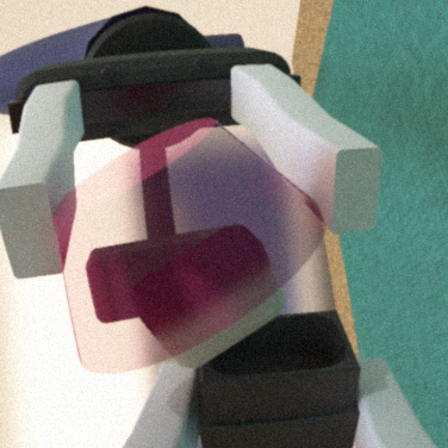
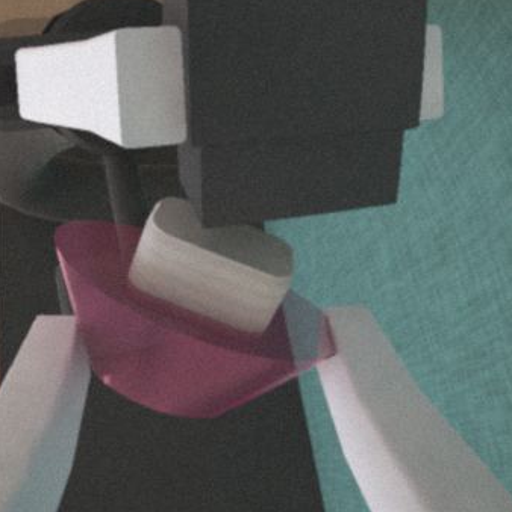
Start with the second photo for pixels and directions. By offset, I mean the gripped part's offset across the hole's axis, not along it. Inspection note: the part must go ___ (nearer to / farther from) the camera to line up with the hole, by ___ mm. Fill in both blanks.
Farther from, 4 mm

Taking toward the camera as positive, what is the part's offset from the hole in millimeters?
4 mm

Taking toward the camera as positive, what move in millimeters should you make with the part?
-4 mm

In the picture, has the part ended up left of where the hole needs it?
Yes

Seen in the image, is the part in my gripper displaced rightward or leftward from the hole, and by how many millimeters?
Leftward, 9 mm

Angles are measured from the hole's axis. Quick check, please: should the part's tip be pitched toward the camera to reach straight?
No

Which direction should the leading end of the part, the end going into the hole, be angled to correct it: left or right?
left

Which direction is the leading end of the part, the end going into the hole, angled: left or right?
right

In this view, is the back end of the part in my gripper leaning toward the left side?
Yes
